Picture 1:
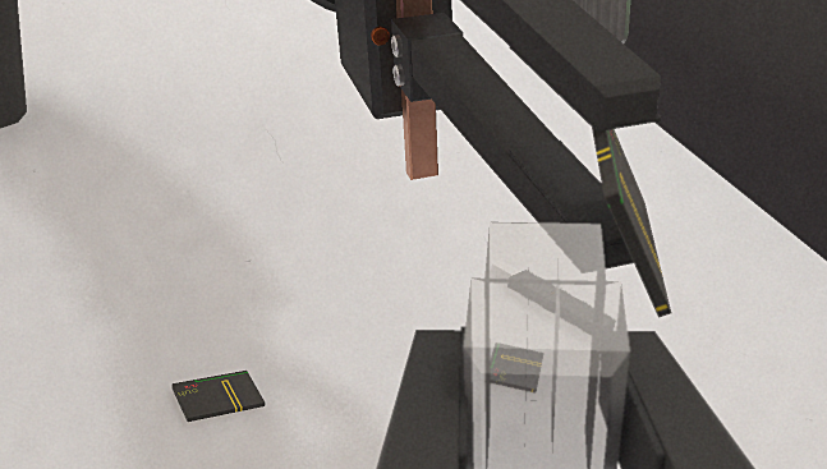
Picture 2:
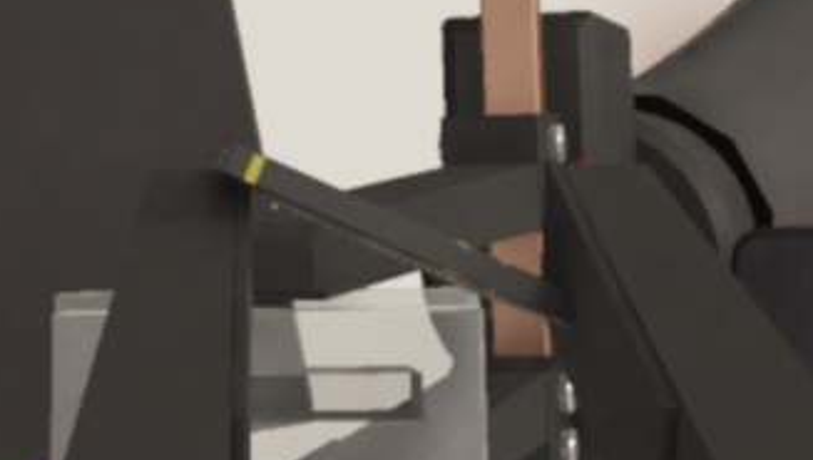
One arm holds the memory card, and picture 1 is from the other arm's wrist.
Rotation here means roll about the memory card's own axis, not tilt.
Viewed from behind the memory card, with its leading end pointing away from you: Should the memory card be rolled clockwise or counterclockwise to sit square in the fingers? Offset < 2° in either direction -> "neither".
Counterclockwise
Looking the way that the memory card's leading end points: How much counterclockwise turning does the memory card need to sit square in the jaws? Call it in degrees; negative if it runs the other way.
24
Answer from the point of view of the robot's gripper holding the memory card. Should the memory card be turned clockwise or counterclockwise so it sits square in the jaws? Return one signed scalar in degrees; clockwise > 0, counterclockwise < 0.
-24
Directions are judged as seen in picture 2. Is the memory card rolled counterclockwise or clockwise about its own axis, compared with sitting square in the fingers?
Clockwise
